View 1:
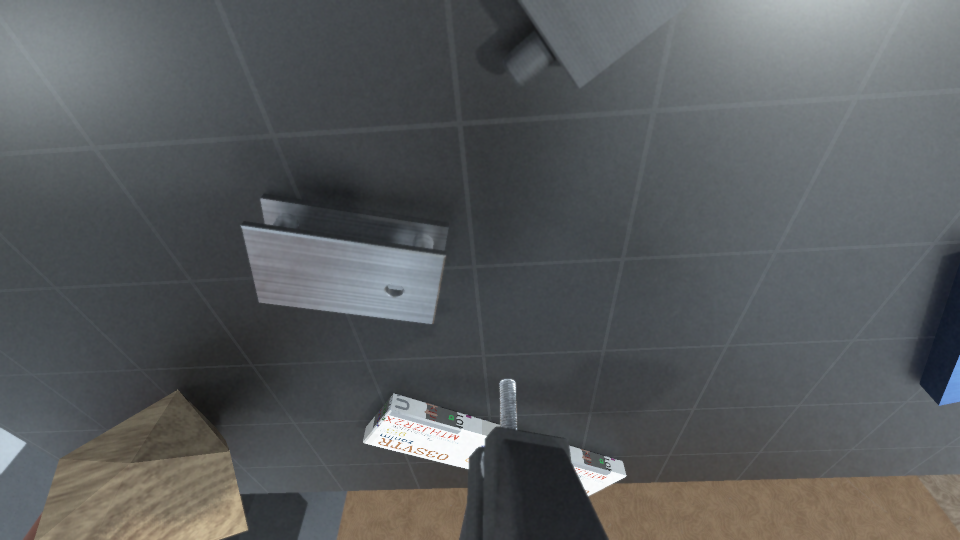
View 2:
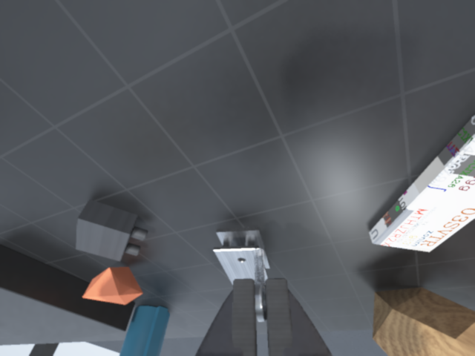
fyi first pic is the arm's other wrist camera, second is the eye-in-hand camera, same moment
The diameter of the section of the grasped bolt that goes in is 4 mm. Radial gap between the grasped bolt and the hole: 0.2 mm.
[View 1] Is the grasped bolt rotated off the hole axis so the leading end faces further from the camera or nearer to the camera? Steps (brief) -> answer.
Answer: Leading end at (507, 382)
10 mm back along its center line: (508, 421)
If it were straight, that would be at (509, 420)
The difference has a component of 1.4 px further from the camera
At about 2.26 px/mm, that's 1.4 / 2.26 = 0.6 mm
Its back end leans asin(0.6 / 10) = 3° that way, so its leading end points nearer to the camera
So: nearer
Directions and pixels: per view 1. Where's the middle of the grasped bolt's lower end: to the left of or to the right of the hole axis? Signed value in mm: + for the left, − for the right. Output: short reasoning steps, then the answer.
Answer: Leading end at (507, 382), hole at (394, 290)
Gap along the axis ≈ 12.1 mm
Pushed straight in, it lands at (505, 343)
Its miss has a component of 113.4 px to the right
Scale that way ≈ 3.97 px/mm
Offset = 113.4 / 3.97 = 28.6 mm
So: -28.6
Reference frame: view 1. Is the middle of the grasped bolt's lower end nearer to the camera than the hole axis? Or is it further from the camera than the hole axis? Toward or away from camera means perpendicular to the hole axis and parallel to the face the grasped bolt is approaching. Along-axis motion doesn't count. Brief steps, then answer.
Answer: View 1: leading end at (507, 382), hole at (394, 290)
View 2: leading end at (258, 250), hole at (241, 260)
Let g be the gap along the axis, d the offset away from view 1's camera, and s the offset to the right in view 1
s ≈ 28.6 mm
In view 1 it looks 16.7 mm out along the axis: 0.72 g + 0.68 d - 0.14 s = 16.7
In view 2 it looks -4.2 mm out along the axis: 0.89 g - 0.16 d - 0.43 s = -4.2
Solving: g = 12.2 mm, d = 17.5 mm
So: further
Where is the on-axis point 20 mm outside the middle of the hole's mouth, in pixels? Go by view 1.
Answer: (379, 360)
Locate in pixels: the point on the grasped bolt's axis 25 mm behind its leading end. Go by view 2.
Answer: (261, 318)
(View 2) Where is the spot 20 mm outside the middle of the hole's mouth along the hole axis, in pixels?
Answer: (238, 299)
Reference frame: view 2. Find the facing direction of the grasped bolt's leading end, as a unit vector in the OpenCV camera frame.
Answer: [0.02, -0.71, 0.70]
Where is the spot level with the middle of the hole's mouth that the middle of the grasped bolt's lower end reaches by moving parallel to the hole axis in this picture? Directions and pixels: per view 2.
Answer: (259, 225)
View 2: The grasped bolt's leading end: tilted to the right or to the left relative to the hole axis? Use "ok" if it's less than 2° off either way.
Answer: left
